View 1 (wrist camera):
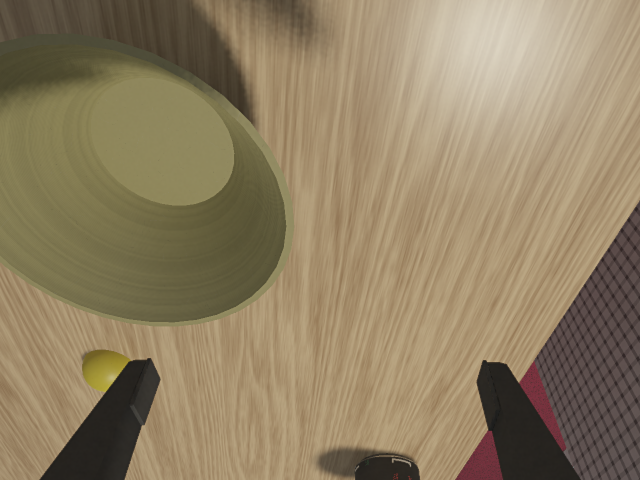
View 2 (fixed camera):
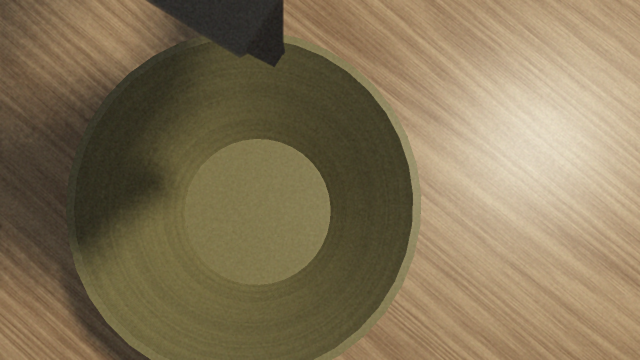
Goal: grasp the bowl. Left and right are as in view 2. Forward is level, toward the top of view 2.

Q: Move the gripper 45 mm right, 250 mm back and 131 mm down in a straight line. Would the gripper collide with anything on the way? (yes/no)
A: no
